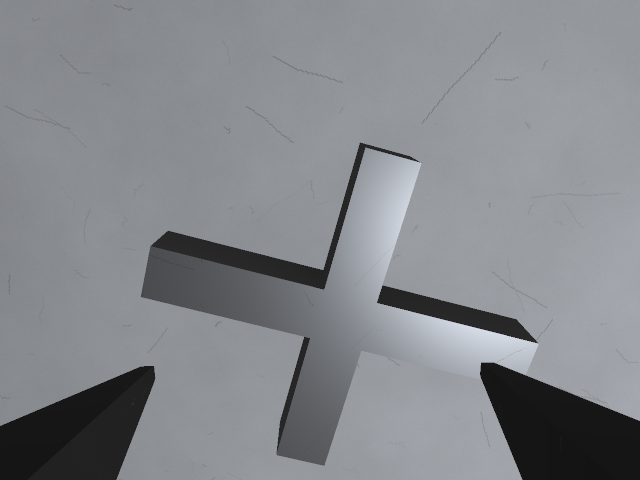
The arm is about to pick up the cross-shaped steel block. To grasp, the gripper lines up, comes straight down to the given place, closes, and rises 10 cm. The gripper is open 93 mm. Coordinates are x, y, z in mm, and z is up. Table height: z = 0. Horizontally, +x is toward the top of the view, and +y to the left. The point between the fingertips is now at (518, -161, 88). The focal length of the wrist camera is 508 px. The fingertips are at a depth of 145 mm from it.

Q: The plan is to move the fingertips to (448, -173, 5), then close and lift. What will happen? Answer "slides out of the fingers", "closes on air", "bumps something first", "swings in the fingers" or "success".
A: swings in the fingers

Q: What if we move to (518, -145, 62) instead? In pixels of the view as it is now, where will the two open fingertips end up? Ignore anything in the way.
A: (132, 331) and (410, 329)

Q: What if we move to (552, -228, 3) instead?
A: (366, 198) and (581, 196)
